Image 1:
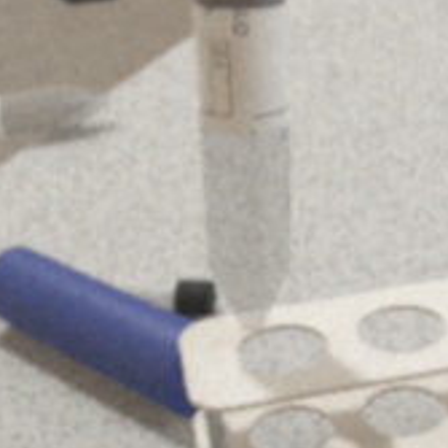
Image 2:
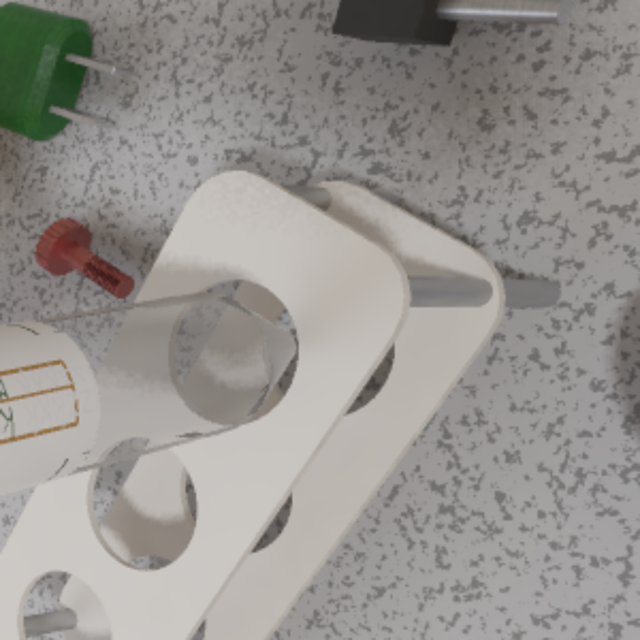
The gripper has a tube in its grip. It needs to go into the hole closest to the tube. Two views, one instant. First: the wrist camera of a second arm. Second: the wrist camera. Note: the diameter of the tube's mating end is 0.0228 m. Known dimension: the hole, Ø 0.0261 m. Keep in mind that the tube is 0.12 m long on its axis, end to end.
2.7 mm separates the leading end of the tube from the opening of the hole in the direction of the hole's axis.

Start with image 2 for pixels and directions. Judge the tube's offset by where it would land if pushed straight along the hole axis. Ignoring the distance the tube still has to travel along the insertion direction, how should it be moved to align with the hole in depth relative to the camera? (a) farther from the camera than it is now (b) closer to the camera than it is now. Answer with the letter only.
a

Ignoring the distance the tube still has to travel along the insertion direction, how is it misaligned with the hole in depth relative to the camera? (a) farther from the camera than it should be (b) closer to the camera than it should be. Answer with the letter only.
b

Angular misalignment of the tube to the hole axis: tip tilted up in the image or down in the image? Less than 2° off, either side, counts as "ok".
up

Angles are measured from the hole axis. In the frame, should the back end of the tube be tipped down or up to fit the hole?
up

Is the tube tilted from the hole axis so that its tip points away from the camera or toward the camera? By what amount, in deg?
away, 1°
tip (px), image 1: (252, 328)
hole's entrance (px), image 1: (282, 348)
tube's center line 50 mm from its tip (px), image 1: (245, 158)
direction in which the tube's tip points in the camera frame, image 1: [-0.01, 0.88, 0.48]
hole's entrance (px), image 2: (229, 353)
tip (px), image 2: (280, 346)
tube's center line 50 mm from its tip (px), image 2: (79, 391)
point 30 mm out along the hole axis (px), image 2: (115, 356)
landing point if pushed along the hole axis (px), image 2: (289, 346)
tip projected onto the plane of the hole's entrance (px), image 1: (253, 336)

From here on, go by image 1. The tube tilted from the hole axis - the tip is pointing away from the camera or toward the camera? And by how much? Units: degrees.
toward, 5°

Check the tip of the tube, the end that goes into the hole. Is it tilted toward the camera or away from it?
Toward the camera
